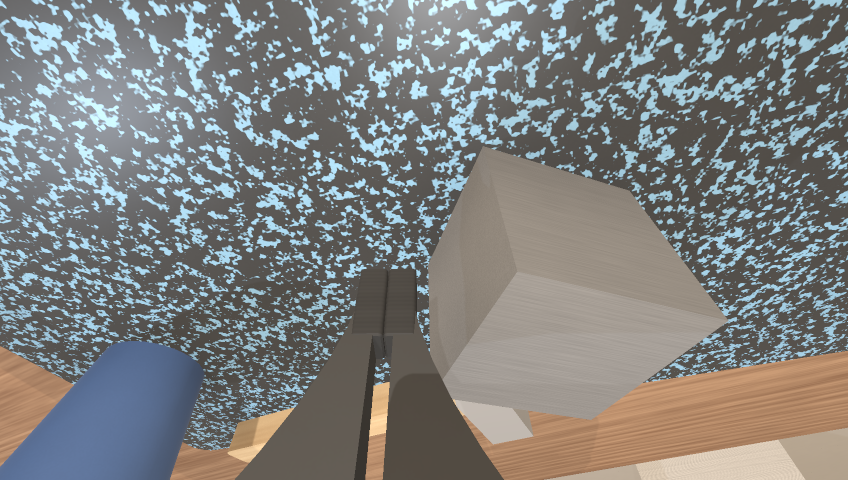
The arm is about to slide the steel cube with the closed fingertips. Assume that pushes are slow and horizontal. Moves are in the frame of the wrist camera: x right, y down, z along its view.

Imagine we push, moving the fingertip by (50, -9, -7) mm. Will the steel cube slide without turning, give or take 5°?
No

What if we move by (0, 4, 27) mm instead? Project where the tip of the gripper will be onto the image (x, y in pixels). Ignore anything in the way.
(396, 283)

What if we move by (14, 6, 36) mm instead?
(433, 285)
